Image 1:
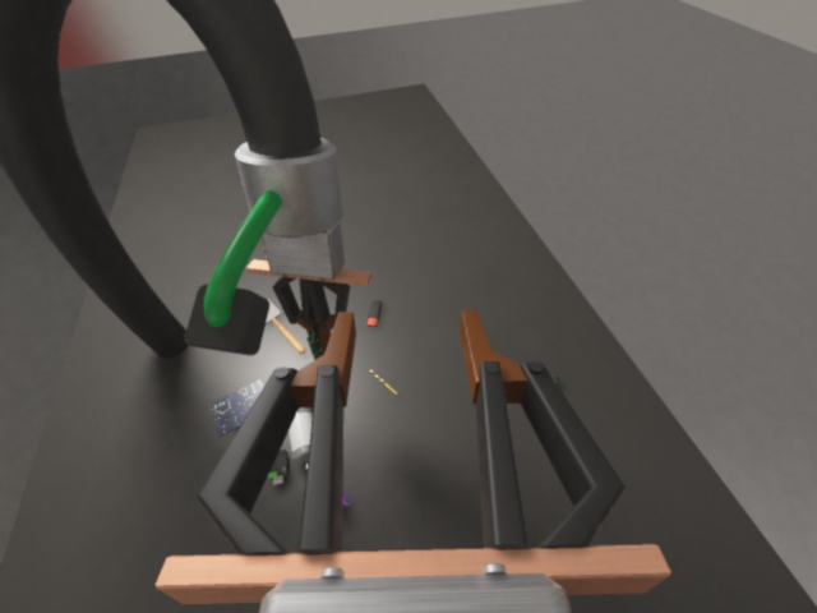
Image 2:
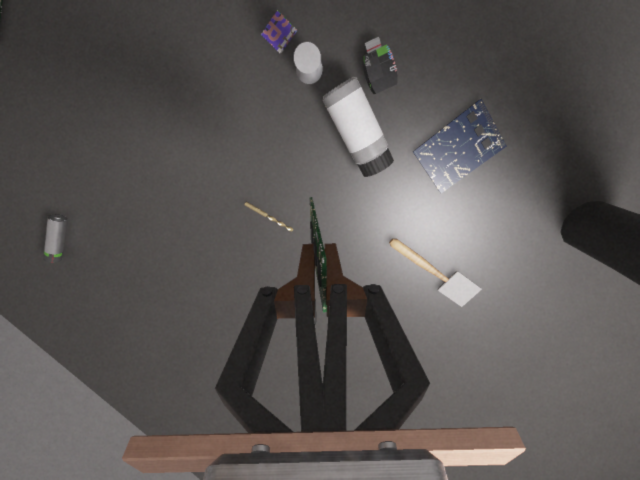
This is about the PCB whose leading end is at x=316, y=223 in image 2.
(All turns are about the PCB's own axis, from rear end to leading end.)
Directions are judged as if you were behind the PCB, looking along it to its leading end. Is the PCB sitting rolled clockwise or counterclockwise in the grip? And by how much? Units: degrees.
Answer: clockwise, 7.0°
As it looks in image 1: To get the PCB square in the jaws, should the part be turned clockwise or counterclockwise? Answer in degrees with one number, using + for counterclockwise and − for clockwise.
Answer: -7.0
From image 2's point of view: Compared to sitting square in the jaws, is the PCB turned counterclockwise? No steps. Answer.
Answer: yes
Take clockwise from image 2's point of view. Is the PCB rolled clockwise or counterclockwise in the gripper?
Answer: counterclockwise
